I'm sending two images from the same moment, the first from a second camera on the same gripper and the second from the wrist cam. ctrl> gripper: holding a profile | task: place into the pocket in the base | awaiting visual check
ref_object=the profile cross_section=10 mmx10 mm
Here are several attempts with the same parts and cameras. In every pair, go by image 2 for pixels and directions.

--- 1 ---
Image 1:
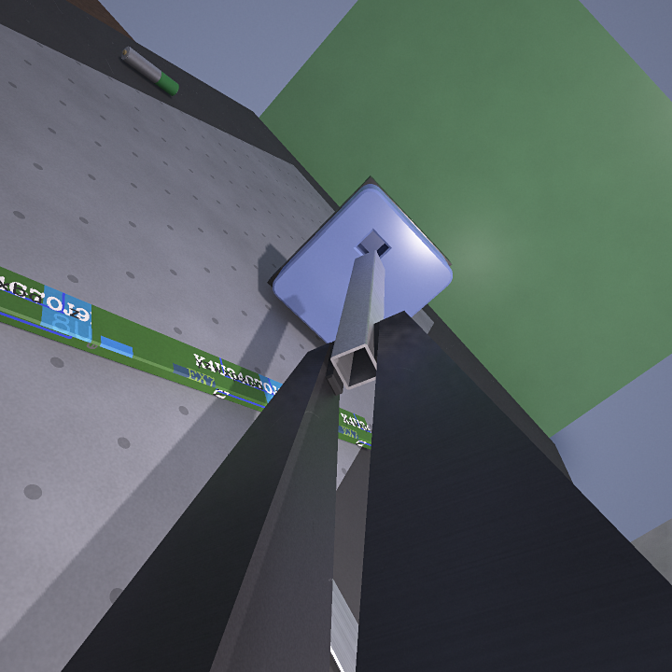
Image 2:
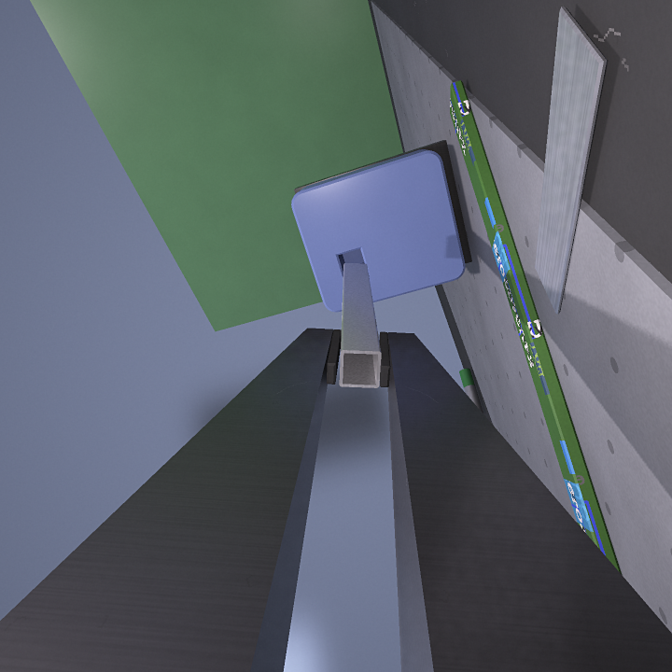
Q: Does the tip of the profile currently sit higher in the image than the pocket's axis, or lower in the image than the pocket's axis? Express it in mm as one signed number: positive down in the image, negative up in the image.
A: -1.2
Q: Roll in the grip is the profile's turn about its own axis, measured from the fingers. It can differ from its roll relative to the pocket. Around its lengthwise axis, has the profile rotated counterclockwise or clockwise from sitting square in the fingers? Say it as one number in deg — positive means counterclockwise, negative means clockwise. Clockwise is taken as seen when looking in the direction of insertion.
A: 0.0
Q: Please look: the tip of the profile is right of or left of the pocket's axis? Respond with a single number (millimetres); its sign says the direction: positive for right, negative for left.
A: 2.0
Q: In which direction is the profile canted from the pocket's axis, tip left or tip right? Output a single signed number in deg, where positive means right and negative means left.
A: -2.4
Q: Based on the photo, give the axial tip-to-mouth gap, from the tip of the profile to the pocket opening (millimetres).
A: 25.5 mm

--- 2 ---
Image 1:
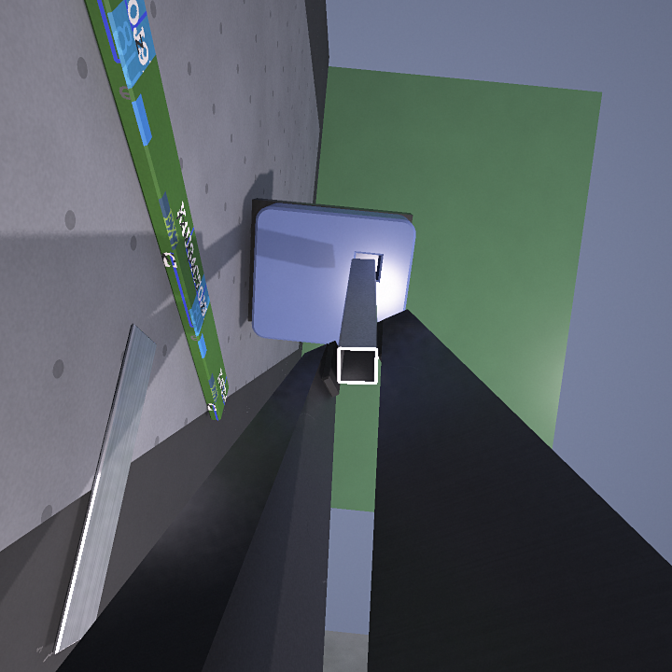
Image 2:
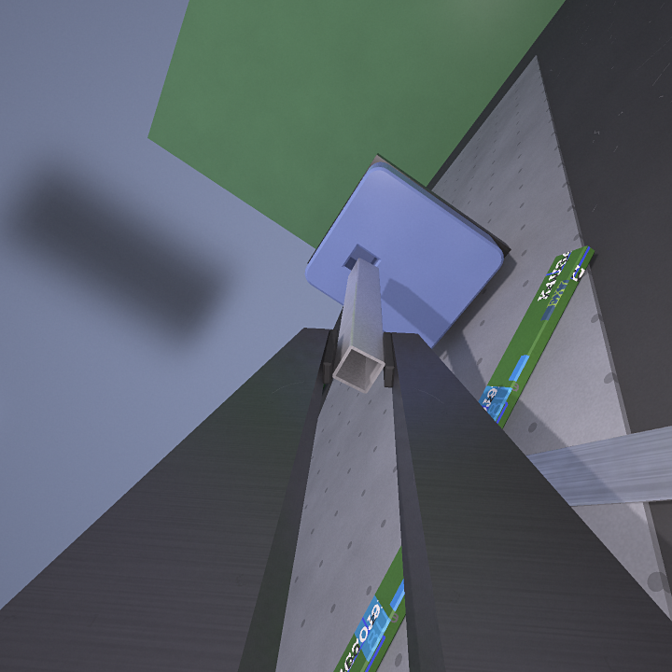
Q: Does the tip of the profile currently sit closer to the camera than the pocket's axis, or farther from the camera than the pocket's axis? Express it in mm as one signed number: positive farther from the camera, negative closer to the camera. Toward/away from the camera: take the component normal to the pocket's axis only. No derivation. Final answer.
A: 1.0
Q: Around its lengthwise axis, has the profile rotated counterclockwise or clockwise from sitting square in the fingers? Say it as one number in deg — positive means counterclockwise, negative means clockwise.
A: -26.1
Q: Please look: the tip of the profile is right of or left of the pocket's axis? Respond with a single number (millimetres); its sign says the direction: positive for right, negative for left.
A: 1.8
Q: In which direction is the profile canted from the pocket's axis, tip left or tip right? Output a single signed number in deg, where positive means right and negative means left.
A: -2.3
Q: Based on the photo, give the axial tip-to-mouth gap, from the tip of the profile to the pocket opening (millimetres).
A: 10.1 mm

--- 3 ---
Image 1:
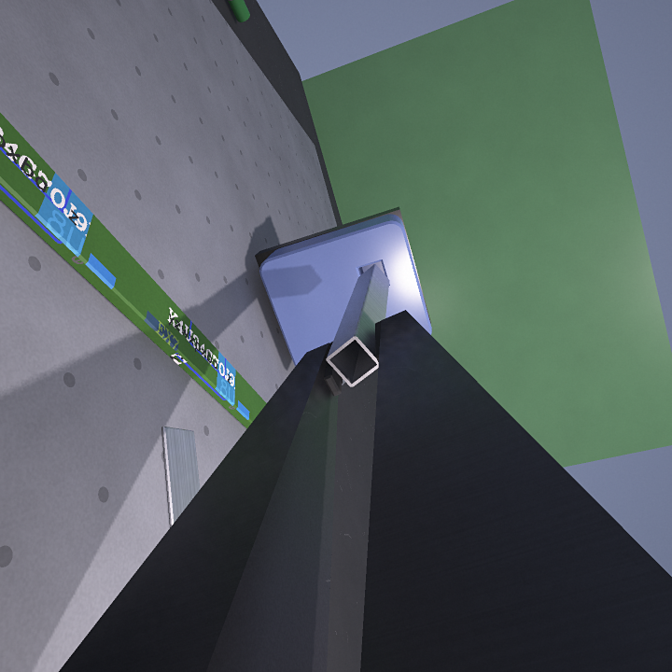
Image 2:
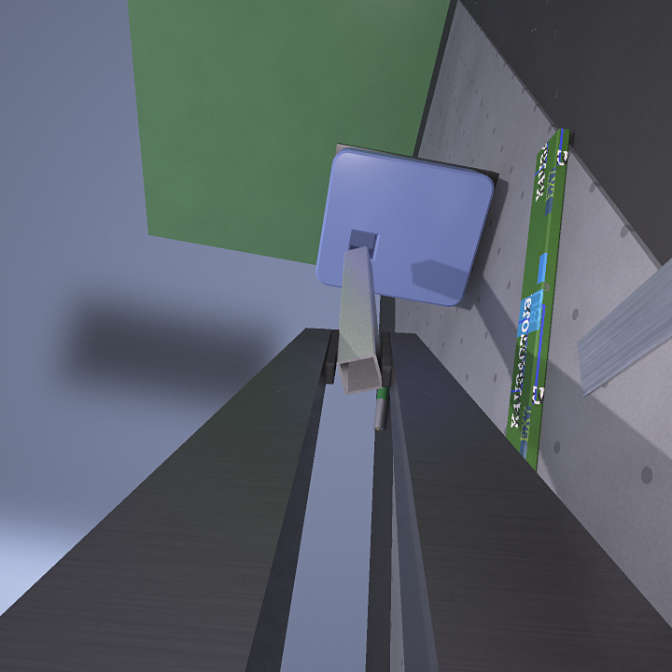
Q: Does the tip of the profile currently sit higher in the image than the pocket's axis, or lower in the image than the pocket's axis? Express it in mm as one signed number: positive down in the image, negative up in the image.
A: 2.2
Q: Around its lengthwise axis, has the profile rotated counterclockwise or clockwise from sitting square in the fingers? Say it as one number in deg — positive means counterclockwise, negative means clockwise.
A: 15.8
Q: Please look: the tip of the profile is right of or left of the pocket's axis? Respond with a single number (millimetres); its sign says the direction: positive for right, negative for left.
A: -1.9
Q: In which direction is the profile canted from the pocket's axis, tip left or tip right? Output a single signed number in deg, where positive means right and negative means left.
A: -1.1
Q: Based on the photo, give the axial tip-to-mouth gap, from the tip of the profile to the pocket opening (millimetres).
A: 17.2 mm

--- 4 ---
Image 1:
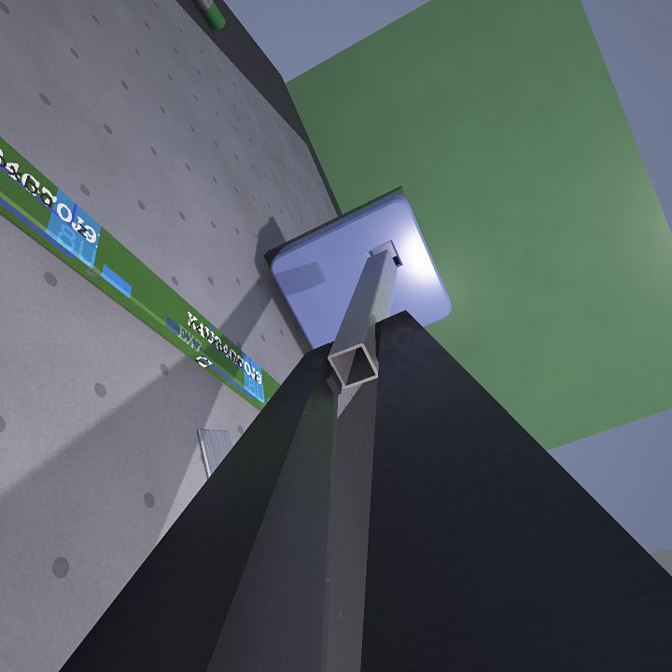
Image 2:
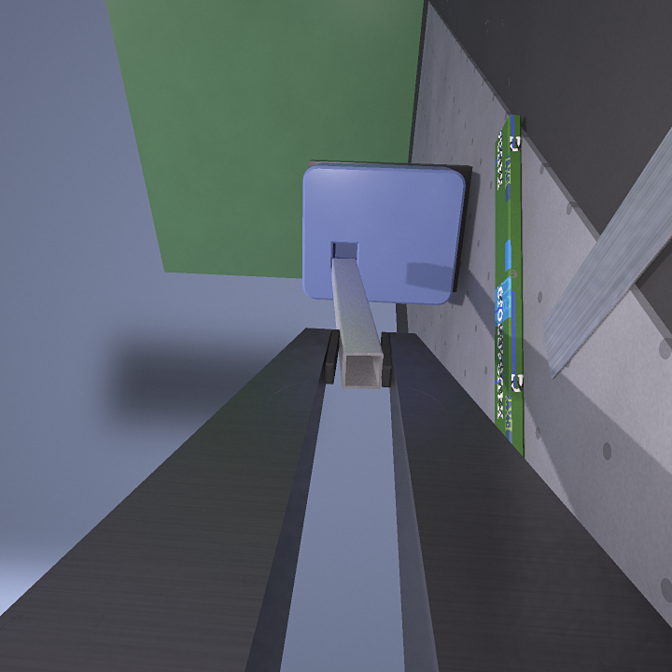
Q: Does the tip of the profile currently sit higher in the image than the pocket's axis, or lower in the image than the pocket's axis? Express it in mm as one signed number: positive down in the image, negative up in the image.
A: 1.8
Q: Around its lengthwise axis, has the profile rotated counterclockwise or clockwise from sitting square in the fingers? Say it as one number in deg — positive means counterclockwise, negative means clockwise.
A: 0.0
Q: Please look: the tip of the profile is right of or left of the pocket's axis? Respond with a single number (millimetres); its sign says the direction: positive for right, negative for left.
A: 0.5
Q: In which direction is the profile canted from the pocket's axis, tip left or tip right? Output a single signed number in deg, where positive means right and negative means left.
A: -5.7
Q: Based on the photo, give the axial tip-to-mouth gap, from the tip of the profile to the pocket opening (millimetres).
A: 18.1 mm

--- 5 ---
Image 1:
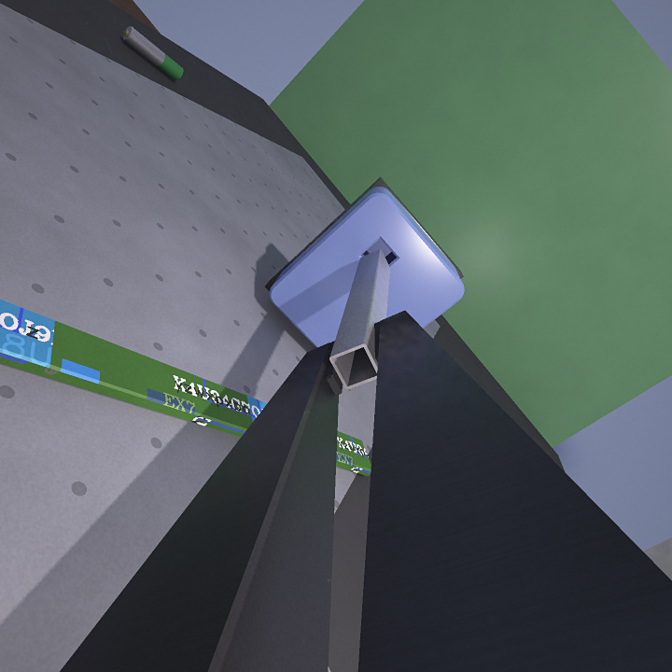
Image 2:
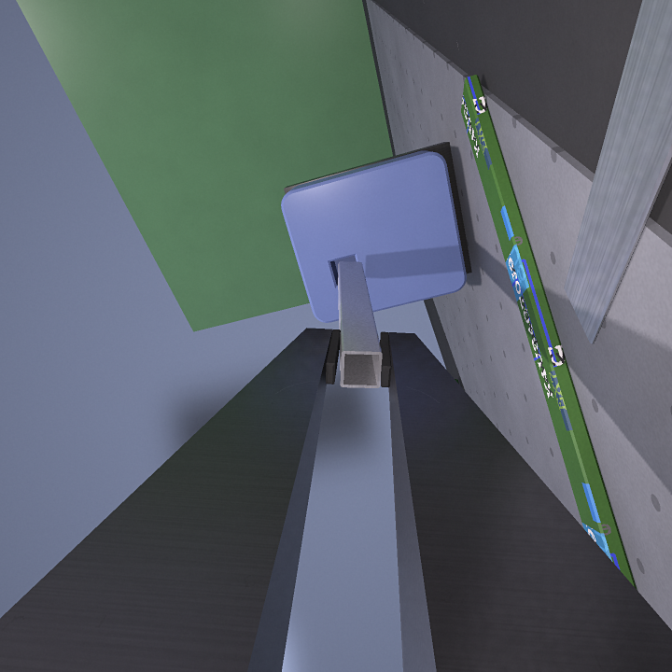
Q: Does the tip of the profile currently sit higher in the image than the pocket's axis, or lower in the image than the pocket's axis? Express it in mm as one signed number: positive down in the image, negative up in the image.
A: -0.7
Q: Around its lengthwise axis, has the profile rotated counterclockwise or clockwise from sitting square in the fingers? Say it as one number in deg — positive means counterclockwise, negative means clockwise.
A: 0.0
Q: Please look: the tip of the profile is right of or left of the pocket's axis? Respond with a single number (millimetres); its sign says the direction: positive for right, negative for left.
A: 2.0
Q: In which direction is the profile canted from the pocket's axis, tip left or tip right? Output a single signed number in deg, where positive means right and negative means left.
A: -2.2
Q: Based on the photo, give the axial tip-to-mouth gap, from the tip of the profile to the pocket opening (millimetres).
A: 6.4 mm

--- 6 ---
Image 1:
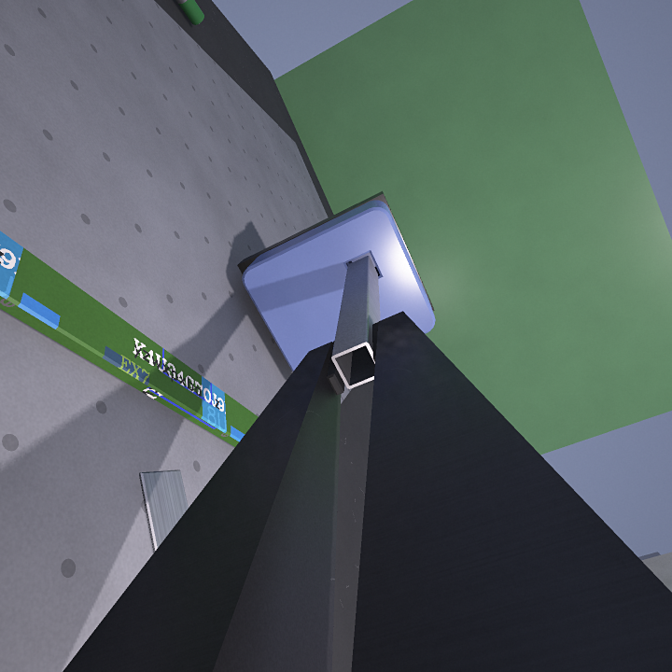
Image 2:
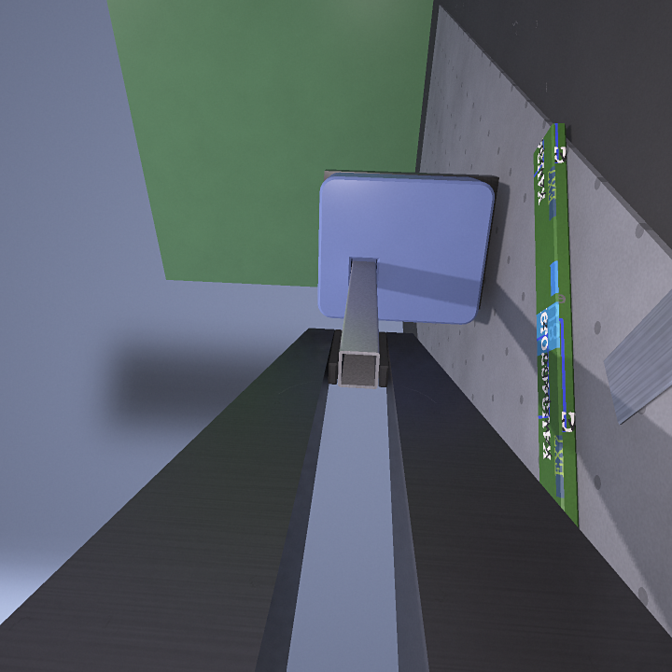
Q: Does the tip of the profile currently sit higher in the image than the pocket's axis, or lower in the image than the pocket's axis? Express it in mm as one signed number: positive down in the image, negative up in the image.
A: 0.0
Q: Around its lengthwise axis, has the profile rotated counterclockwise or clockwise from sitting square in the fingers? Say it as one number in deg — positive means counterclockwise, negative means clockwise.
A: 0.0
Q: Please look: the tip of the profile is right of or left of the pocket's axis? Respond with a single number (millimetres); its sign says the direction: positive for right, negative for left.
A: 0.0
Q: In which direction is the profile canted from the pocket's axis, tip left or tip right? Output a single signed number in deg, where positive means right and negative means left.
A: 0.0
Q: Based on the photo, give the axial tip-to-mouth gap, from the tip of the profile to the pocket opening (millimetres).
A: 1.1 mm
